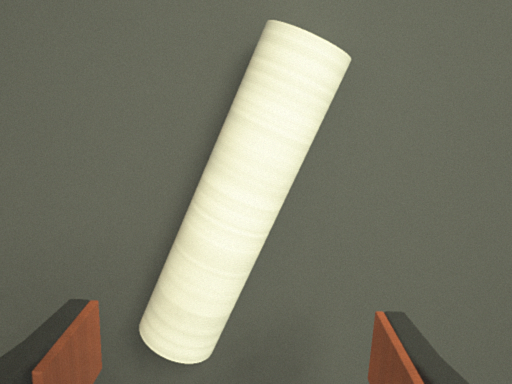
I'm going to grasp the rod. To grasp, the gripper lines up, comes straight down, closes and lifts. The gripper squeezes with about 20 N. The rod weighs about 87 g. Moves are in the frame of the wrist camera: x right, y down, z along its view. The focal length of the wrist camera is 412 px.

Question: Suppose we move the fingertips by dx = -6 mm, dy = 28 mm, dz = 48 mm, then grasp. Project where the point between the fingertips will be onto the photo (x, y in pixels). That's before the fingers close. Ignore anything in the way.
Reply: [226, 366]

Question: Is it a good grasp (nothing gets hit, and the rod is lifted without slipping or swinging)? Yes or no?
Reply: No
